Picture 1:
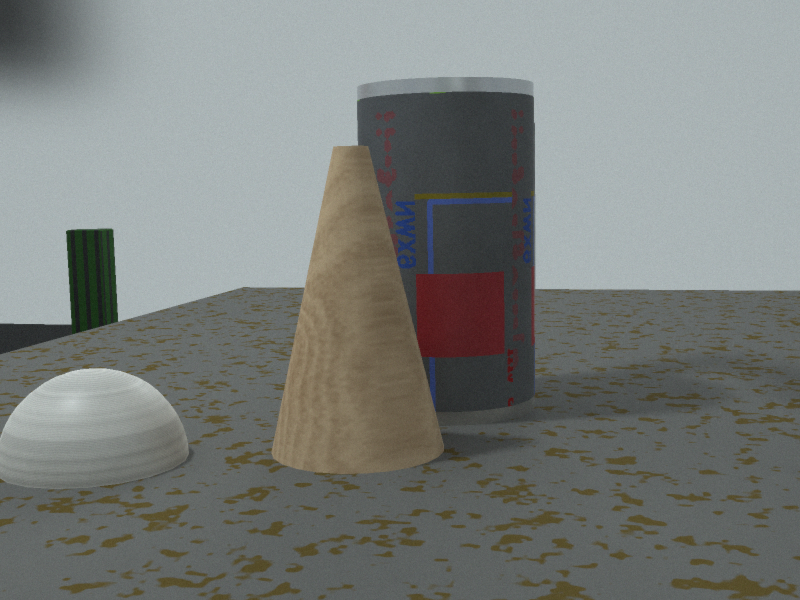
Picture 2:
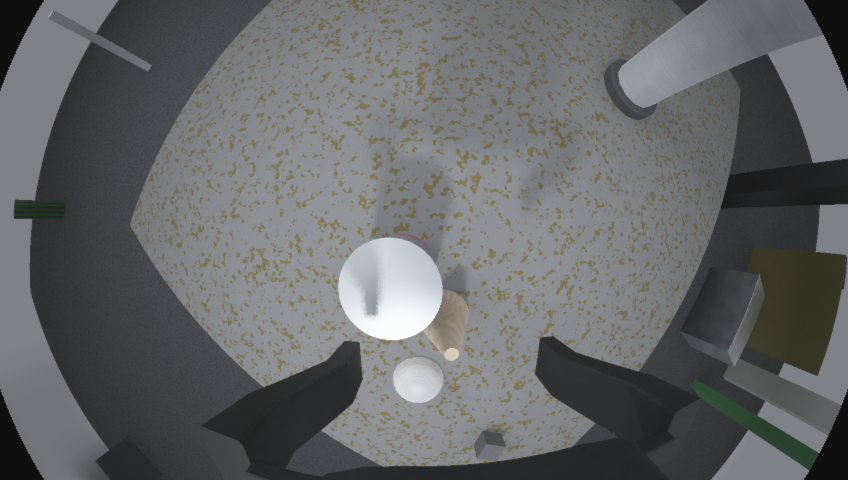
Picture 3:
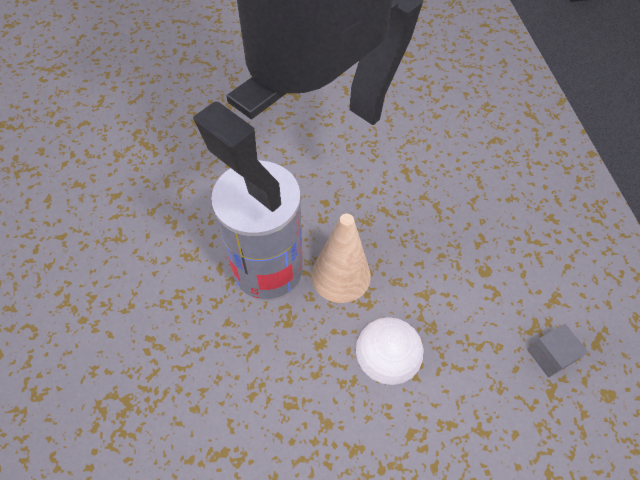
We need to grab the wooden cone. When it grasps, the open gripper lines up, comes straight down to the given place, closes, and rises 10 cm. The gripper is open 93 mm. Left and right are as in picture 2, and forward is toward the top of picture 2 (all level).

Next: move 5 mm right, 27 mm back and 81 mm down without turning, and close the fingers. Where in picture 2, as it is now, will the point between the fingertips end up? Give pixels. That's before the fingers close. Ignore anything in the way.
(448, 346)

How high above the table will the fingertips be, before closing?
81 mm

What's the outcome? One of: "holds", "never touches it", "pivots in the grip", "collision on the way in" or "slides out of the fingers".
holds

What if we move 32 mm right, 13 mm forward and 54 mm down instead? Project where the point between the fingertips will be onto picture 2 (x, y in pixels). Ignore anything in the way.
(490, 308)

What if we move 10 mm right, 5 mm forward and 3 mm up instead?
(473, 356)

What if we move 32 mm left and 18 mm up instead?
(385, 381)

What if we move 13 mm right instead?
(477, 362)

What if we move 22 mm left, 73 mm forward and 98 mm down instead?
(414, 221)

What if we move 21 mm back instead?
(450, 396)

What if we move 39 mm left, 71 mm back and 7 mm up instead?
(382, 463)

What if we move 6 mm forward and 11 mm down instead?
(450, 344)
